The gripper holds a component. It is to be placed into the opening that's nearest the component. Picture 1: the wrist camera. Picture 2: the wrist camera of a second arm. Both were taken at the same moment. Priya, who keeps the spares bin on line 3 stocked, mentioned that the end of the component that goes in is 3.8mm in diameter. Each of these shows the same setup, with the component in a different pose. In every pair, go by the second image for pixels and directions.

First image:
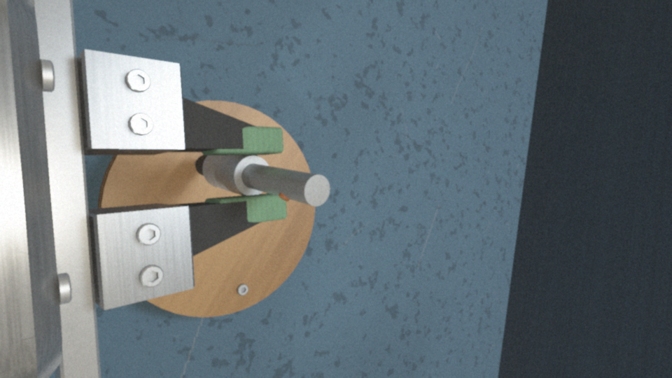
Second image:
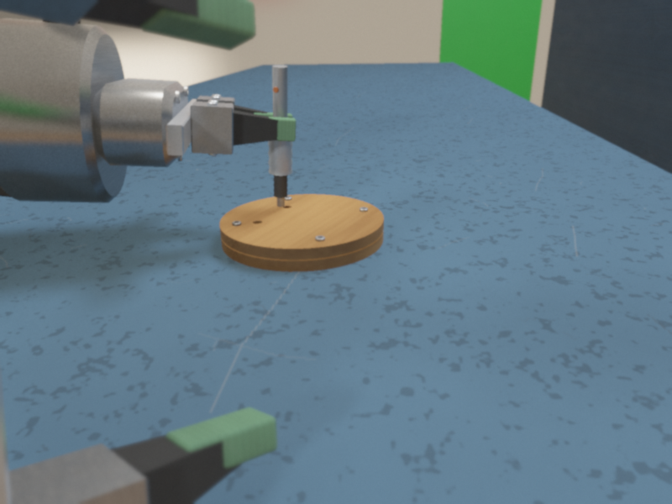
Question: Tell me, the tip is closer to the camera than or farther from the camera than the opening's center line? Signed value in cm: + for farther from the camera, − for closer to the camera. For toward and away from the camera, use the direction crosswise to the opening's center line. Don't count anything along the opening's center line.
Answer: -0.2

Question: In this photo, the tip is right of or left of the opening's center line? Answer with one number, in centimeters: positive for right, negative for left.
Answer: -0.3

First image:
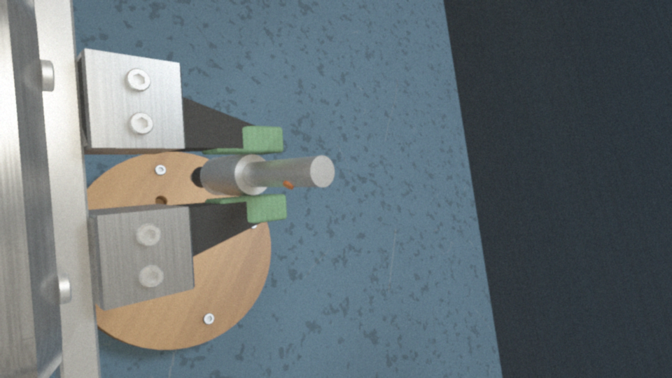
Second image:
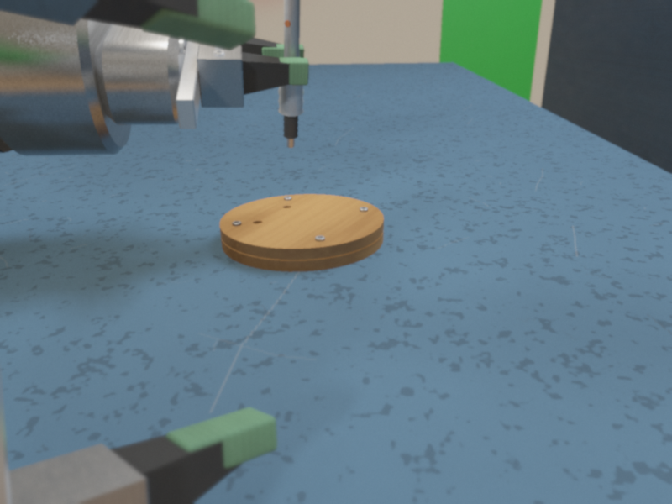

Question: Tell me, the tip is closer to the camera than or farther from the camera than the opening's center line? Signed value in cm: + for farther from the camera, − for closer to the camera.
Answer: 0.0

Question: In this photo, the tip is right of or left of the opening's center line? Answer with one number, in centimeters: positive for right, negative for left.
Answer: 0.3

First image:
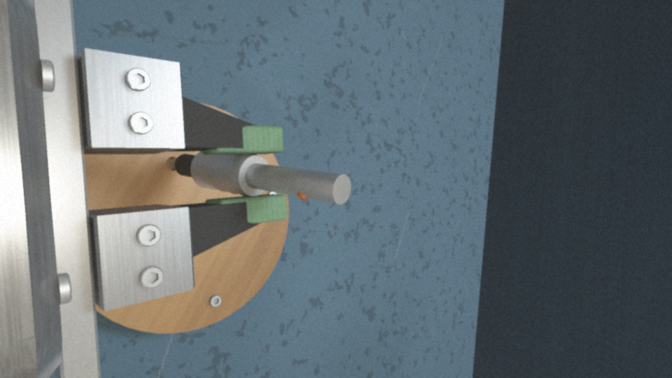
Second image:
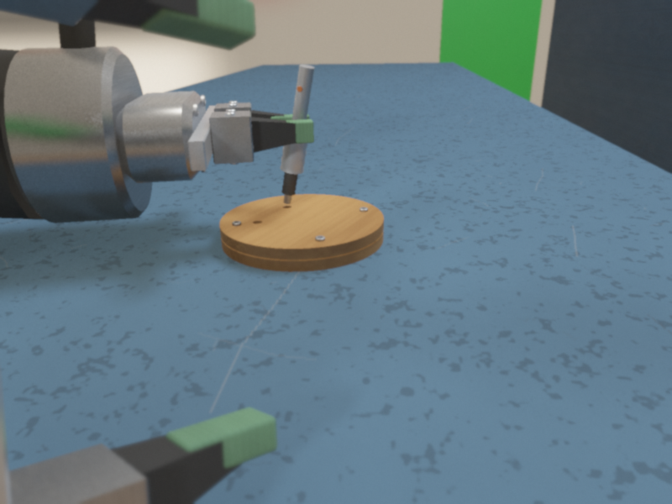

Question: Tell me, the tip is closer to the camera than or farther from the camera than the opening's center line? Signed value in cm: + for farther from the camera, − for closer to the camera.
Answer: 0.0

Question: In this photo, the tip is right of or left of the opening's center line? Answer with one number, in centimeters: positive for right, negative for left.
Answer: 0.0

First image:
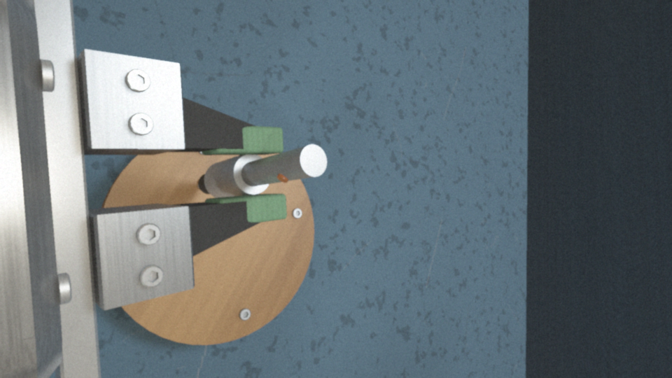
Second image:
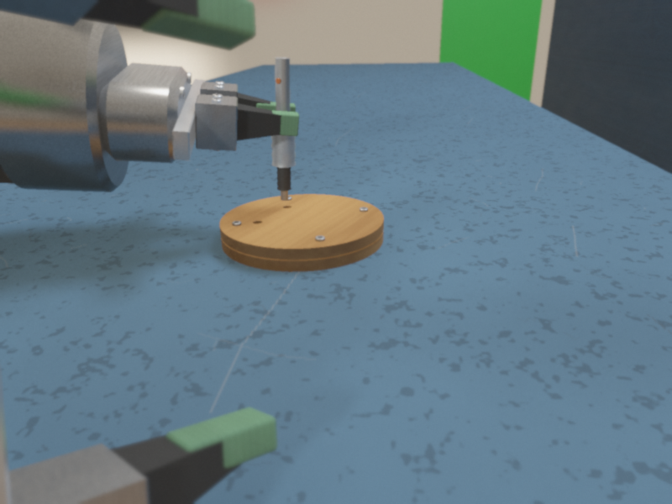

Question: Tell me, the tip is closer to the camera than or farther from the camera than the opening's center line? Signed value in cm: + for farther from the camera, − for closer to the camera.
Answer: -0.1

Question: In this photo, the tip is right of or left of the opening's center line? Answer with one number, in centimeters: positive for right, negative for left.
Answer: -0.1

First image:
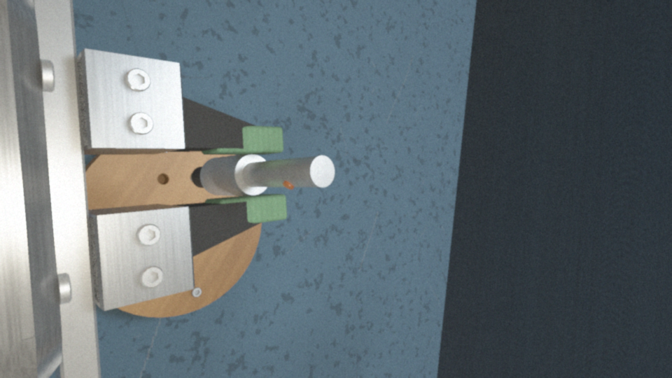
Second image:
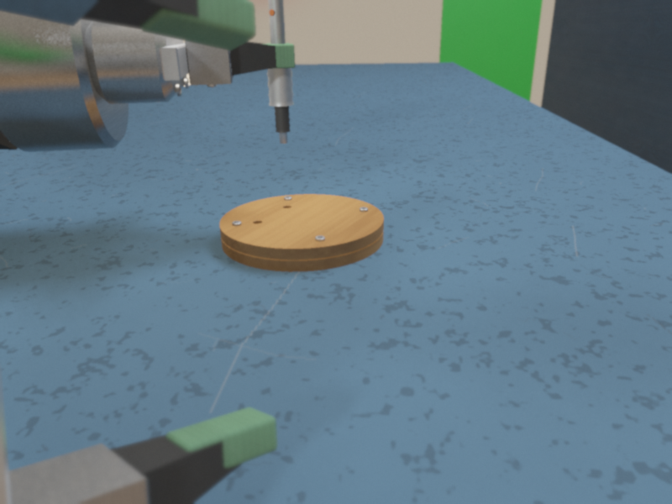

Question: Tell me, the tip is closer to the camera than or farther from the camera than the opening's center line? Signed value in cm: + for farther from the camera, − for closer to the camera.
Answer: 0.0

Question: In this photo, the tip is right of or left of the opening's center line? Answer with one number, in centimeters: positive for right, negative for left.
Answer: 0.0
